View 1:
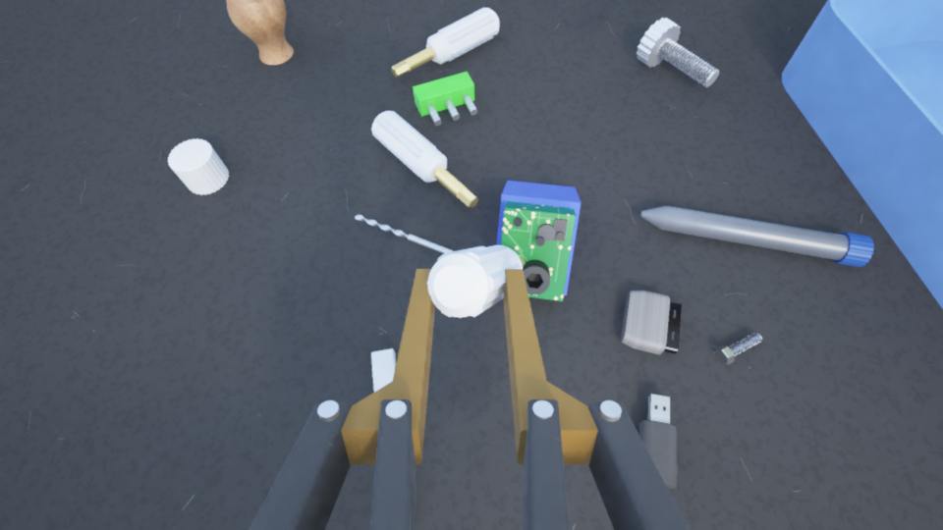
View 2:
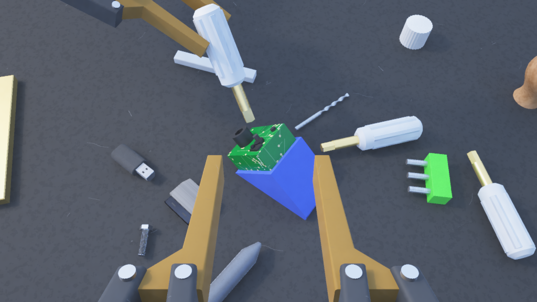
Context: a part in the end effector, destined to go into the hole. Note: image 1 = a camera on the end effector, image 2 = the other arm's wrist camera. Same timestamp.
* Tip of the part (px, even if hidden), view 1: (517, 262)
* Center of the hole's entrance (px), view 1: (534, 280)
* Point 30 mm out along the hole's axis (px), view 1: (533, 306)
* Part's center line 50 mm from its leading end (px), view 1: (487, 274)
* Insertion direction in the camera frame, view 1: [0.14, -0.31, 0.94]
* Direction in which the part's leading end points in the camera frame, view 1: [0.30, -0.09, 0.95]
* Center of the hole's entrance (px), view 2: (238, 131)
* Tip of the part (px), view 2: (250, 120)
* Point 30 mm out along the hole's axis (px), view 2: (213, 101)
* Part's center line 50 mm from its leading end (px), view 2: (224, 57)
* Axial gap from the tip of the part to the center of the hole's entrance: 2 mm
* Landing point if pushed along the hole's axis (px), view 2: (252, 122)
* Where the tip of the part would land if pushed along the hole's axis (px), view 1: (517, 260)
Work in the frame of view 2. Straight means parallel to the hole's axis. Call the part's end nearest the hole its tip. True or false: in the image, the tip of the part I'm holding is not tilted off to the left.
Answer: False
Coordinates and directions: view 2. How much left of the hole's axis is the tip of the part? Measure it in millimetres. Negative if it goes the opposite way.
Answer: -12
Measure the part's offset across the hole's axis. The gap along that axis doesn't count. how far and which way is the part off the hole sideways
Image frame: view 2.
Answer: 12 mm right
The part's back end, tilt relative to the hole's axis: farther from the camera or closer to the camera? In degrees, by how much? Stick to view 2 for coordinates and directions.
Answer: Closer, 6 deg
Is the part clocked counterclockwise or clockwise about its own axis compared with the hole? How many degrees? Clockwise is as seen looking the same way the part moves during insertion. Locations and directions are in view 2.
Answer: Counterclockwise, 4 deg
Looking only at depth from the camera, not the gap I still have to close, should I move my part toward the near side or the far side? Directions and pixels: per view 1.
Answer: Toward the far side.
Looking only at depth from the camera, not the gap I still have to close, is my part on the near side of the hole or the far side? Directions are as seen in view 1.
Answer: It's on the near side.
